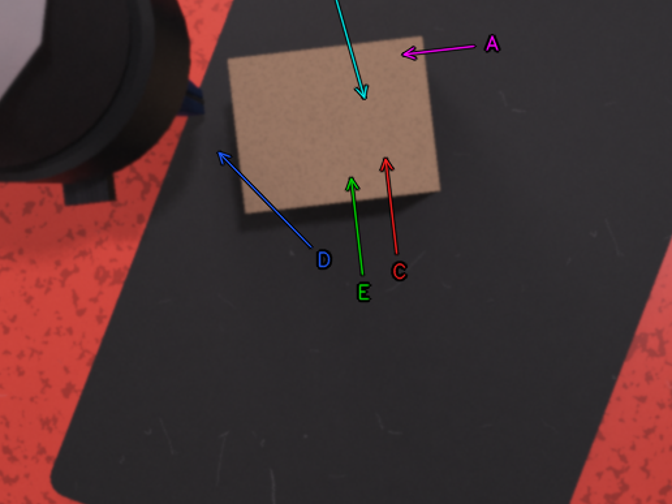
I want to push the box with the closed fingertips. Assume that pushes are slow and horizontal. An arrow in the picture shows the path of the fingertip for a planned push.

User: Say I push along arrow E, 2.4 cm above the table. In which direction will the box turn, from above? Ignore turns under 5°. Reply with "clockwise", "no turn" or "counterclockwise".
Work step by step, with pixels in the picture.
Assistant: The push goes from (362, 274) to (351, 178).
In the picture, it goes mostly up.
The center of mass is at (345, 132).
The push's line passes through the center of mass.
Pushing up, through the center of mass, slides it with almost no turn.
Answer: no turn
